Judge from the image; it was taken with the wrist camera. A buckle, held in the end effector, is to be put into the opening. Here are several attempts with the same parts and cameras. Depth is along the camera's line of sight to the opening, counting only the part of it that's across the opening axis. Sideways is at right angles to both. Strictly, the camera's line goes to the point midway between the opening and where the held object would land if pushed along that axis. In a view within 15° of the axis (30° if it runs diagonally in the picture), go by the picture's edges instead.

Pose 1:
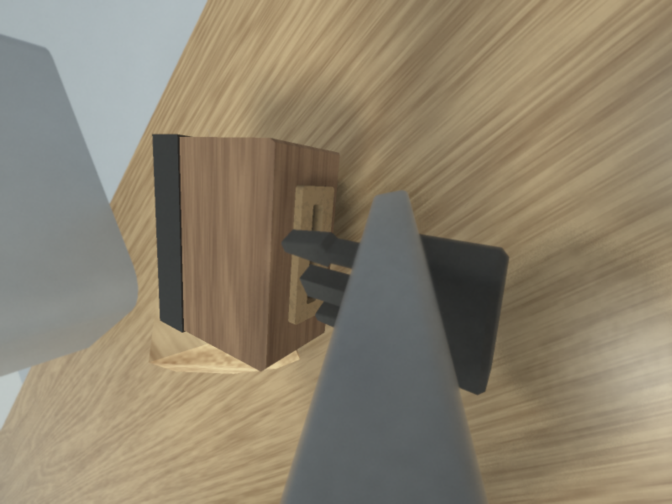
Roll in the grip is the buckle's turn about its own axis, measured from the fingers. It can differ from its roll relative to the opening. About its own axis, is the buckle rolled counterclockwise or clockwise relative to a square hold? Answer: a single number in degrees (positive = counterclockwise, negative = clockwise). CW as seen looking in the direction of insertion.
-7
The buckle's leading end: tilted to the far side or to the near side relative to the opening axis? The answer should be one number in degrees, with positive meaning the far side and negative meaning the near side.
0
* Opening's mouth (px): (314, 255)
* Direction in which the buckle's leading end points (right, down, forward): [-0.83, -0.19, 0.52]

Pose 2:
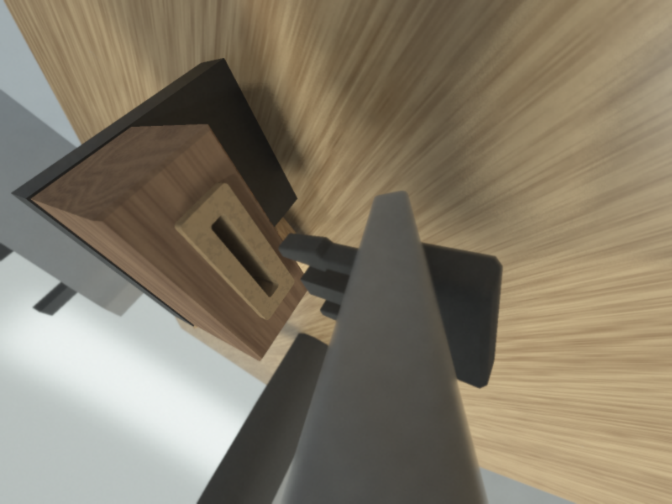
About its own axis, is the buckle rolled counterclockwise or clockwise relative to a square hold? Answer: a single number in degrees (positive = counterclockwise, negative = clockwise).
0
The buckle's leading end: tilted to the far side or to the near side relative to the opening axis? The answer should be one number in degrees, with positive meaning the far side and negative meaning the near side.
0
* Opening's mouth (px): (249, 260)
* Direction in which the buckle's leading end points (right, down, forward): [-0.82, -0.20, 0.54]

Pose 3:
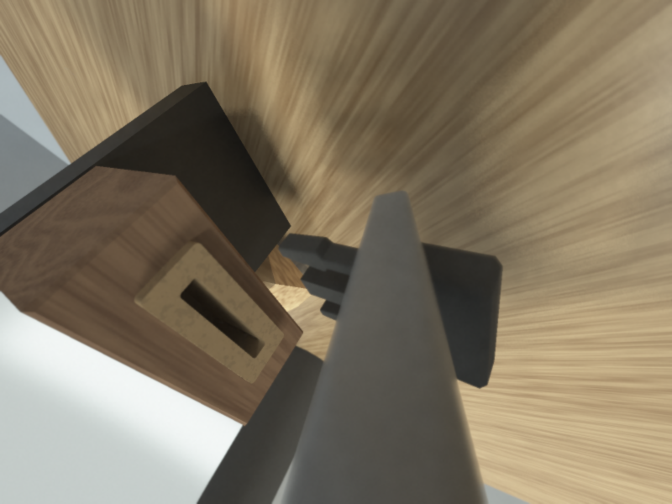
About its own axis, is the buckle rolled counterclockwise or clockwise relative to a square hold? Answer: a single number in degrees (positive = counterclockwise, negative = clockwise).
0
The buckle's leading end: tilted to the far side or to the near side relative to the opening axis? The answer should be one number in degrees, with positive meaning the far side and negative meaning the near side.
0
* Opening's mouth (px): (229, 323)
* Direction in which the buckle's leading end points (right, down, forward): [-0.82, -0.20, 0.54]

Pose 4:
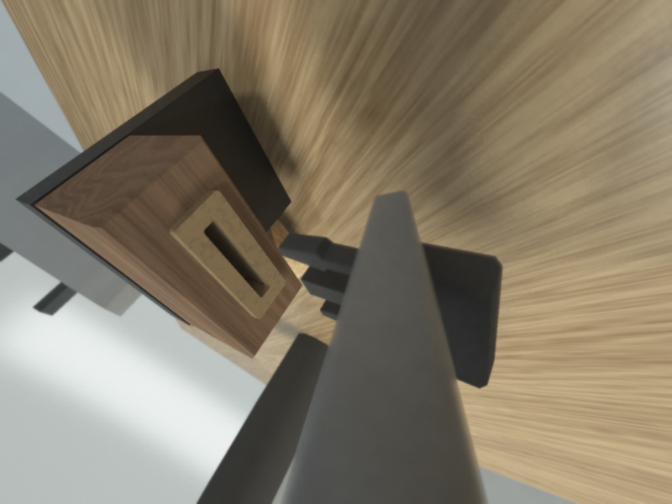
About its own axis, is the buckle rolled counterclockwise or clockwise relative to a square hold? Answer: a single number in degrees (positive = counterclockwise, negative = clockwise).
0
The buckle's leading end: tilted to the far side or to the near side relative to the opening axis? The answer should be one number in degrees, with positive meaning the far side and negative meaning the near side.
0
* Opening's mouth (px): (241, 262)
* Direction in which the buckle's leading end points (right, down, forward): [-0.82, -0.20, 0.54]

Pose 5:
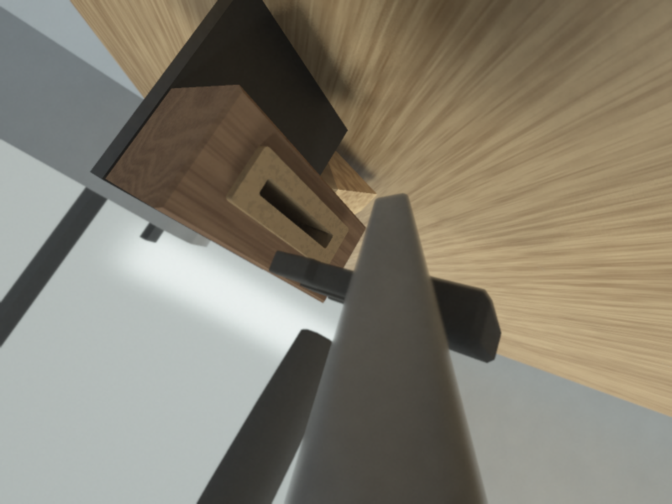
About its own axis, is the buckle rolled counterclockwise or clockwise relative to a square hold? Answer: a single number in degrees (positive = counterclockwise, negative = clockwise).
20
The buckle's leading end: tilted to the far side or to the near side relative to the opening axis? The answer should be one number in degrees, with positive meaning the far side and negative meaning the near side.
-6
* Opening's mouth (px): (301, 217)
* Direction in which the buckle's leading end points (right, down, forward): [-0.82, -0.20, 0.54]

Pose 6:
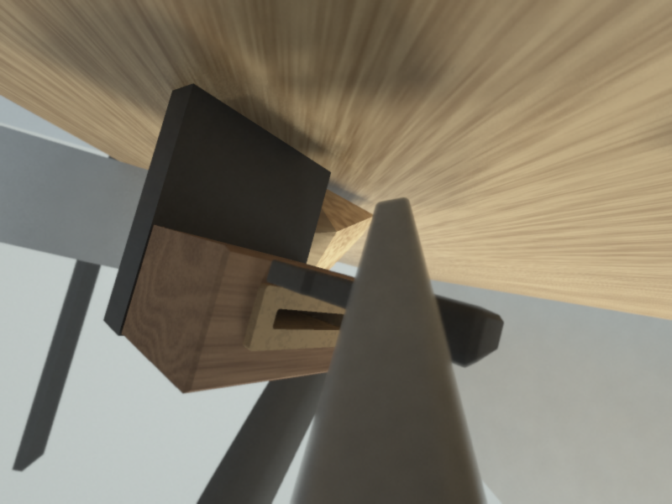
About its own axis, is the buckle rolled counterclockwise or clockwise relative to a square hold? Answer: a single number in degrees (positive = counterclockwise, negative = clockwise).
29
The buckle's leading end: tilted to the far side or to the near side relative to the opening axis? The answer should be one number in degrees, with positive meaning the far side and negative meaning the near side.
-6
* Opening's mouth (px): (316, 320)
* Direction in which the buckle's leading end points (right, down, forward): [-0.82, -0.20, 0.54]

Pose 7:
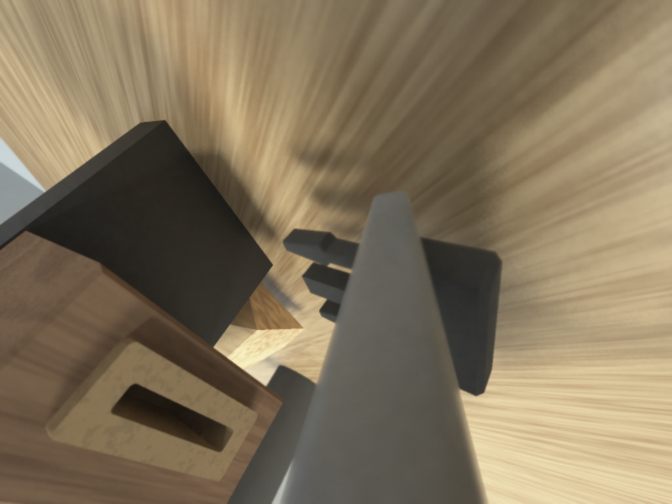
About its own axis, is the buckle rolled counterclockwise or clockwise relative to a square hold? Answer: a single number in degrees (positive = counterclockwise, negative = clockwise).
-5
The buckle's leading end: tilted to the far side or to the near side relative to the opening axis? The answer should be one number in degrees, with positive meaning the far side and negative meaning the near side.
1
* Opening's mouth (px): (183, 423)
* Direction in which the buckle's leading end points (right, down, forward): [-0.80, -0.21, 0.56]

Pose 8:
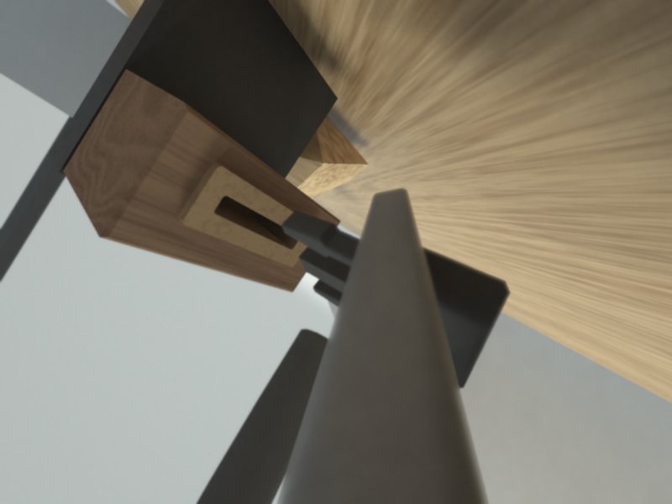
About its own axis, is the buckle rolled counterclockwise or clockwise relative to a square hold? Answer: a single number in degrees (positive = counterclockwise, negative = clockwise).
0
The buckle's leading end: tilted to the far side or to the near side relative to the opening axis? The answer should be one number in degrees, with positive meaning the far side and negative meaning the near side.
-4
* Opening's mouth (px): (263, 226)
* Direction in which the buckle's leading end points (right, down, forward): [-0.79, -0.39, 0.48]
